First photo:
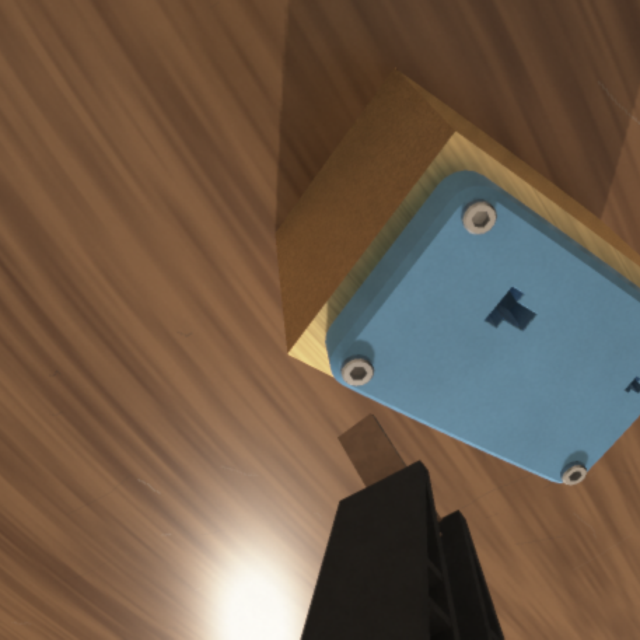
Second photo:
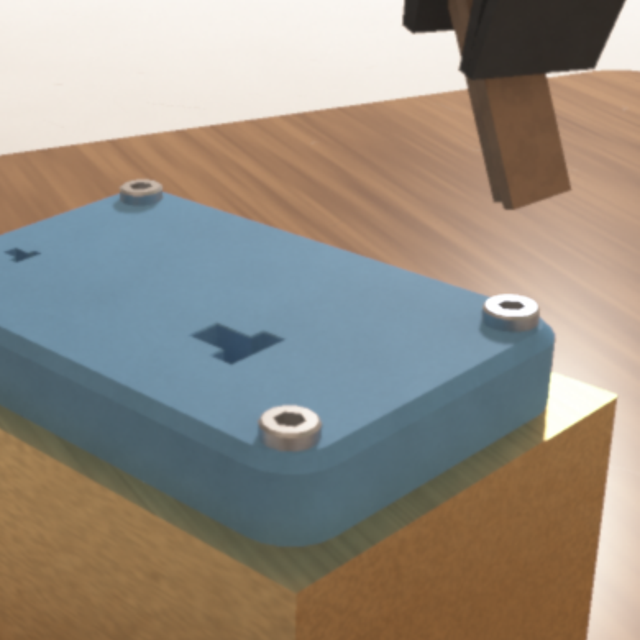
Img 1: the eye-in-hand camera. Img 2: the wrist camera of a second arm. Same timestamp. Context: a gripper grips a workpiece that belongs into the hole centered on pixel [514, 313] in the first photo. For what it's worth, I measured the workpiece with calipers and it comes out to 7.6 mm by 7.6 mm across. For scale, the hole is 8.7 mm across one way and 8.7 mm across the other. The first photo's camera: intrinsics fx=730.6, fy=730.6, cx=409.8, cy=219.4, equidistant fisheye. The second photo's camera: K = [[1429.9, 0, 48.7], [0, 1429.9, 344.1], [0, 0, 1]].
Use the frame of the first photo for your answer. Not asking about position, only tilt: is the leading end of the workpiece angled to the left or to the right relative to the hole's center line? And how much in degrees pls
11° left
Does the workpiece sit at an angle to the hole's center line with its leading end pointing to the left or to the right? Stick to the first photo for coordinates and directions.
Left
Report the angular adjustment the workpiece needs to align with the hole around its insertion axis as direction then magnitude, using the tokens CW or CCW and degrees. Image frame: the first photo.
CCW 22
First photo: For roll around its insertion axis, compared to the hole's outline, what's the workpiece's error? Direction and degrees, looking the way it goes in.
Clockwise 22°
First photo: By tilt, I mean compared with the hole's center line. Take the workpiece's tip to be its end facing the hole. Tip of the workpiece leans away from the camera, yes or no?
No
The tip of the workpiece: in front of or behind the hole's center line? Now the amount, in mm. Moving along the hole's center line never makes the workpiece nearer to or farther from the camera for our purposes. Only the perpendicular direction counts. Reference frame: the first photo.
2.6 mm behind
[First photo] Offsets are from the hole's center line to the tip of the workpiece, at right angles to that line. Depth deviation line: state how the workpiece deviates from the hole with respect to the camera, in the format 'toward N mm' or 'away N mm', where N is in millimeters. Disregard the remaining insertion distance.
away 2.6 mm
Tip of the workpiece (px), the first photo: (363, 433)
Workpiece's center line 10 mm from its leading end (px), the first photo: (387, 472)
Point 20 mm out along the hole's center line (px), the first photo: (551, 369)
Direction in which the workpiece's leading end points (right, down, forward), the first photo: [-0.46, -0.50, 0.73]
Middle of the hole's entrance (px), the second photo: (230, 340)
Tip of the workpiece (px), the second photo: (523, 199)
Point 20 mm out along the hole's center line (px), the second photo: (229, 176)
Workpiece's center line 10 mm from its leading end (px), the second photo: (505, 115)
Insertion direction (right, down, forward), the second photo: [0.06, 0.90, 0.43]
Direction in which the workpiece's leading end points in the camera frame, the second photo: [0.28, 0.94, 0.20]
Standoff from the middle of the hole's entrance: 12.7 mm
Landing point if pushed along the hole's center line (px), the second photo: (515, 299)
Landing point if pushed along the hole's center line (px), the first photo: (353, 393)
